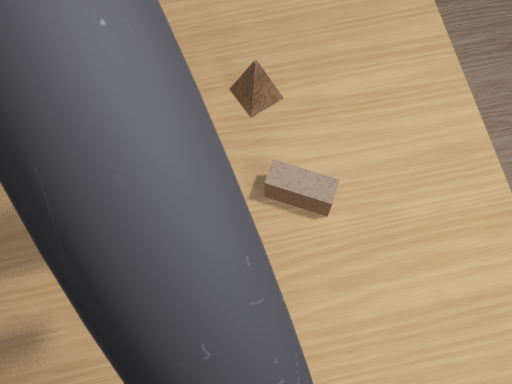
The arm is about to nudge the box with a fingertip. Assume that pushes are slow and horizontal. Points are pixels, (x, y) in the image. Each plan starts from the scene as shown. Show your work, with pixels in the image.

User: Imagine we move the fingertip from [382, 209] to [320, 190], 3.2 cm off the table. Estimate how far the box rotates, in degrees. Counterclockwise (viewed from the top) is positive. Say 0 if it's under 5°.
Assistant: Center of mass: [300, 188]
The line of the push goes through the center of mass.
That leaves almost no lever to turn it.
Answer: 0

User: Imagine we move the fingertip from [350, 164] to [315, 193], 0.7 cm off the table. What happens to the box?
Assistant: Center of mass: [300, 188]
Looking along the push, its line passes 1.1 cm left of the center of mass.
Pushing on the left turns it clockwise.
Answer: It slides, and turns clockwise by about 25° (seen from above).

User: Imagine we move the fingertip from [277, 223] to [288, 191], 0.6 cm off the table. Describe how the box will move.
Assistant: Center of mass: [300, 188]
Looking along the push, its line passes 1.2 cm left of the center of mass.
Pushing on the left turns it clockwise.
Answer: It slides, and turns clockwise by about 25° (seen from above).

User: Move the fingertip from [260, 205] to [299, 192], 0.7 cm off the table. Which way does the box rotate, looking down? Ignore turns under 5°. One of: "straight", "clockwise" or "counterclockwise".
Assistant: Center of mass: [300, 188]
The line of the push goes through the center of mass.
The fingertip meets that side 53° from head-on, so it slides along it, and the force ends up left of the center of mass.
That turns it clockwise.
Answer: clockwise

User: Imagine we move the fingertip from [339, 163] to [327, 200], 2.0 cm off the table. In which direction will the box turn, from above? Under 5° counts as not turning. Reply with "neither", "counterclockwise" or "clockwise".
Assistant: Center of mass: [300, 188]
Looking along the push, its line passes 2.9 cm left of the center of mass.
Pushing on the left turns it clockwise.
Answer: clockwise
